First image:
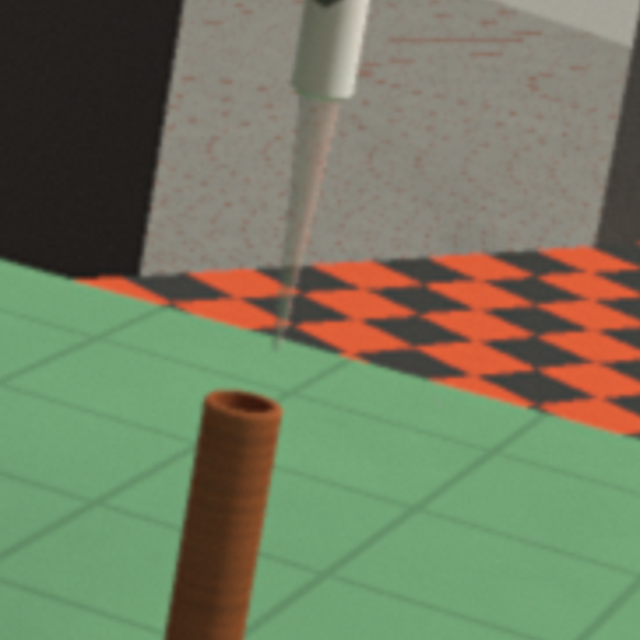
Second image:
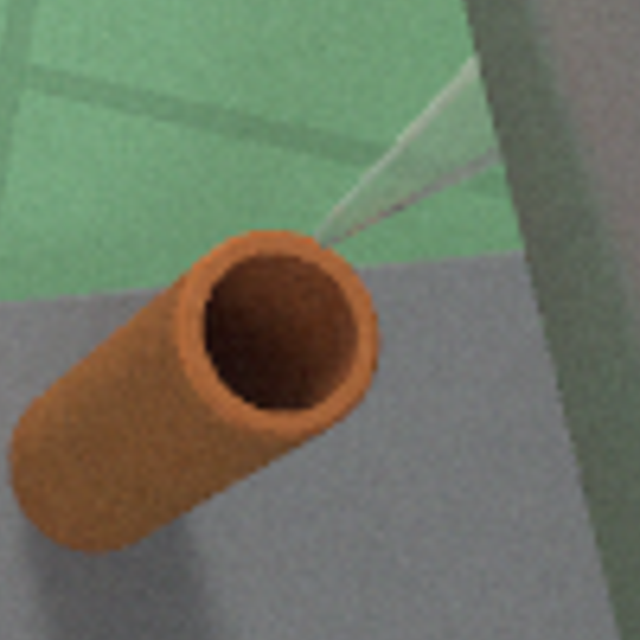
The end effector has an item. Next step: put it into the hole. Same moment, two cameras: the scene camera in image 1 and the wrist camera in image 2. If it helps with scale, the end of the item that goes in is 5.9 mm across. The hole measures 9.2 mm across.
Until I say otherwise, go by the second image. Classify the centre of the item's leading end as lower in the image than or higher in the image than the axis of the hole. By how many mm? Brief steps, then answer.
Tip at (322, 238), hole at (280, 332)
Gap along the axis ≈ 9.0 mm
Pushed straight in, it lands at (280, 270)
Its miss has a component of 62.1 px up in the image
Scale that way ≈ 17.54 px/mm
Offset = 62.1 / 17.54 = 3.5 mm
=> 3.5 mm higher
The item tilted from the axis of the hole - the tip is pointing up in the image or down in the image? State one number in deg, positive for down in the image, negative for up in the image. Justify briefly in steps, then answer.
Tip at (322, 238)
20 mm back along its center line: (433, 154)
If it were straight, that would be at (429, 155)
The difference has a component of 1.9 px up in the image
At about 19.77 px/mm, that's 1.9 / 19.77 = 0.1 mm
Its tail end leans asin(0.1 / 20) = 0° that way
=> 0
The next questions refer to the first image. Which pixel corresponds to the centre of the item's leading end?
(276, 350)
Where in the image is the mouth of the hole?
(243, 402)
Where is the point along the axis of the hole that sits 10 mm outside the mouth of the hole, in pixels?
(254, 338)
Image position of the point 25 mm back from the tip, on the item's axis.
(303, 190)
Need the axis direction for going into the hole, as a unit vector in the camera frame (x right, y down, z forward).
[-0.16, 0.97, 0.18]
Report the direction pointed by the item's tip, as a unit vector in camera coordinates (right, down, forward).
[-0.16, 0.97, 0.20]
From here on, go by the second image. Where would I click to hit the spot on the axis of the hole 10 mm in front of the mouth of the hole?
(327, 299)
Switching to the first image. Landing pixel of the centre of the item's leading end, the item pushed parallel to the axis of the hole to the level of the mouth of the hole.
(266, 407)
